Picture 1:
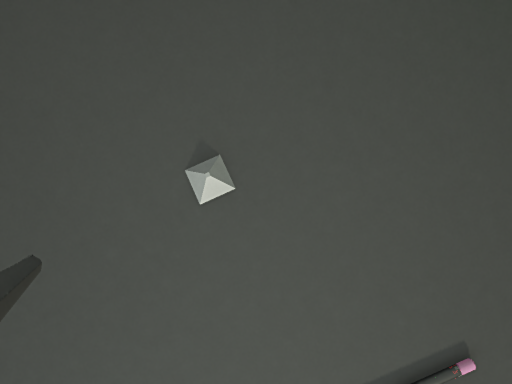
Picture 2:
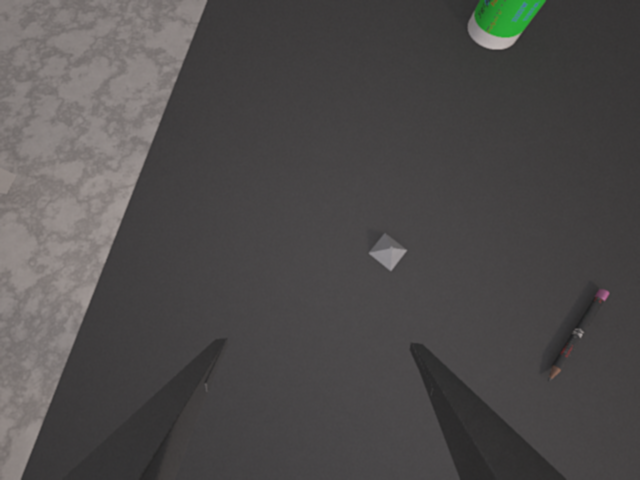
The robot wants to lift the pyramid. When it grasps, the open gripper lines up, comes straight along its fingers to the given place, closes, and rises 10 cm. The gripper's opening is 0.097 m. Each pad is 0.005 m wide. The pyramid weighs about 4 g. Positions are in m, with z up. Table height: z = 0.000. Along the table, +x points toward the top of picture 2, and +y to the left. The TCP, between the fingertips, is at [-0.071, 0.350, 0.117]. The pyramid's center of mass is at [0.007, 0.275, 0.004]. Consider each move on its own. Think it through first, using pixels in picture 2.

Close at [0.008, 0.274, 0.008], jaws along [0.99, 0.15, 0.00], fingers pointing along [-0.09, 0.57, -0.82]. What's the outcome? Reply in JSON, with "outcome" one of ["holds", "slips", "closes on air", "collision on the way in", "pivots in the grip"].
Open fingertips: [381, 205] and [402, 295]
Their height above the table: 0.008 m
Way in: clear.
The fingers overlap it by 0.005 m from their tips.
They meet a corner or a slope.
That's too steep for friction to hold.
Answer: {"outcome": "slips"}

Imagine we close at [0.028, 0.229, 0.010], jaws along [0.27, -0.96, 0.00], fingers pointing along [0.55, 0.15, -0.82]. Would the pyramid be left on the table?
Open fingertips: [389, 241] and [475, 218]
Their height above the table: 0.010 m
Way in: a finger hits the pyramid at [390, 245].
Answer: Yes.
